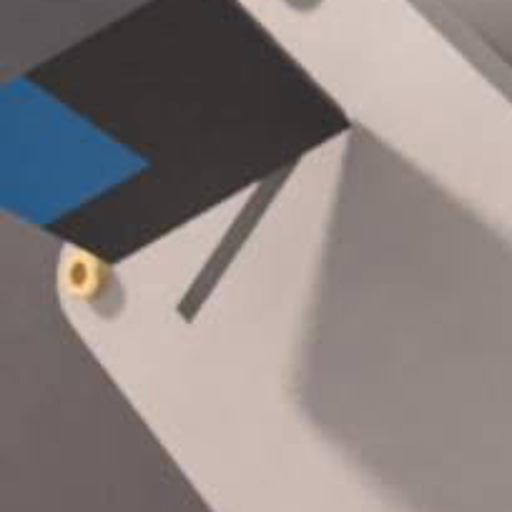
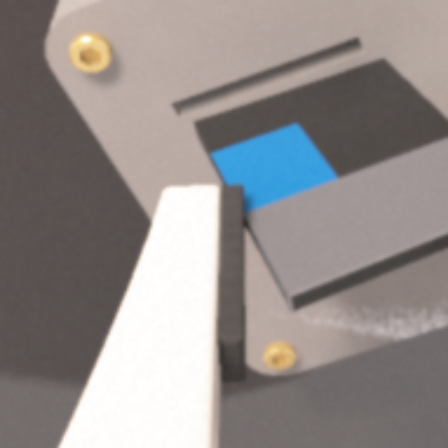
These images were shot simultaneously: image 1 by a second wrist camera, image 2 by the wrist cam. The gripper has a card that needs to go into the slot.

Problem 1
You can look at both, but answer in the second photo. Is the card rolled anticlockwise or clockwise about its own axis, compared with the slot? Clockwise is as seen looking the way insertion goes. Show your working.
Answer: Across its leading end, its midline runs from [194, 128] to [384, 64]
Matched to the slot, that would run from [202, 146] to [379, 45]
So it's rolled about 13° clockwise
So: clockwise
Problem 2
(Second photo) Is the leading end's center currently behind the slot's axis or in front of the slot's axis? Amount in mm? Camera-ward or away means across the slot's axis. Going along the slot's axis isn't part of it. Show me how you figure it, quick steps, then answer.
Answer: The second photo: leading end at [292, 95], slot at [267, 78]
The first photo: leading end at [230, 188], slot at [248, 217]
Let g be the gap along the axis, d the offset away from the second photo's camera, and s the offset to the right in the second photo
s ≈ 2.8 mm
In the second photo it looks 2.1 mm out along the axis: 0.56 g + 0.83 d - 0.02 s = 2.1
In the first photo it looks 1.8 mm out along the axis: 0.76 g - 0.44 d - 0.47 s = 1.8
Solving: g = 4.0 mm, d = -0.1 mm
So: 0.1 mm in front
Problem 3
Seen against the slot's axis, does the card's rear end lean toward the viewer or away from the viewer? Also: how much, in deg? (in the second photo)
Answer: 7 deg toward
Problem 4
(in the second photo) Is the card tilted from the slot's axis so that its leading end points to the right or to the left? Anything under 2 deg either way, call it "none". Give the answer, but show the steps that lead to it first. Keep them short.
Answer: Leading end at [292, 95]
30 mm back along its center line: [405, 240]
If it were straight, that would be at [308, 287]
The difference has a component of 99.8 px to the right
At about 11.07 px/mm, that's 99.8 / 11.07 = 9.0 mm
Its rear end leans asin(9.0 / 30) = 17° that way, so its leading end points to the left
So: left
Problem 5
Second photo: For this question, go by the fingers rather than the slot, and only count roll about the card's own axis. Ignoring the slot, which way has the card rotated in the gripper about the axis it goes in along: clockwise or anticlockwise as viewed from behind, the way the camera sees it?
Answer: anticlockwise
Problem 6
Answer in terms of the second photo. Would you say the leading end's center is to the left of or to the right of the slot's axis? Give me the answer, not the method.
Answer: right
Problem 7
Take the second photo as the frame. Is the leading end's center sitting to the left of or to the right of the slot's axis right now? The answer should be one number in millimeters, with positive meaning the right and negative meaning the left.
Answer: +2.8
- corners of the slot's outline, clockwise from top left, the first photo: [312, 102], [328, 119], [188, 325], [175, 308]
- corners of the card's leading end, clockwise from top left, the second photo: [192, 120], [382, 57], [385, 71], [196, 136]
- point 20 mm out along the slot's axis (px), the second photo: [272, 187]
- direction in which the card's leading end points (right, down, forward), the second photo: [-0.39, -0.39, 0.84]
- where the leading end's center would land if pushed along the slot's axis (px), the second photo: [290, 76]
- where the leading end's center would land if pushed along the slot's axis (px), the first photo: [269, 199]
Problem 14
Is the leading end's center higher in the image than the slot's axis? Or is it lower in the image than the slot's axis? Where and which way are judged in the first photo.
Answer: higher
